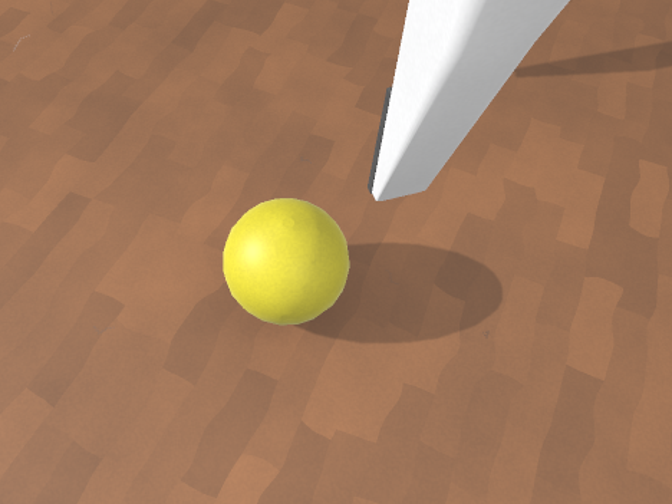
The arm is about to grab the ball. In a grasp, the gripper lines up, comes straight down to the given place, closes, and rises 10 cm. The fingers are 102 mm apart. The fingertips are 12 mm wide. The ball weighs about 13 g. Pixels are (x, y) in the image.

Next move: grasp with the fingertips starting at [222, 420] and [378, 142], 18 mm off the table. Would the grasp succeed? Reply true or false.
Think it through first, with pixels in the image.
Way in: clear.
The fingers overlap it by 17 mm from their tips.
Width at the pads: 34 mm
Once gripped, the pads press on it about 10° from head-on.
Weight: about 13 g
Center of mass: [286, 261], 6 mm horizontally from the middle of where it's gripped
The pads can hold that.
Answer: true
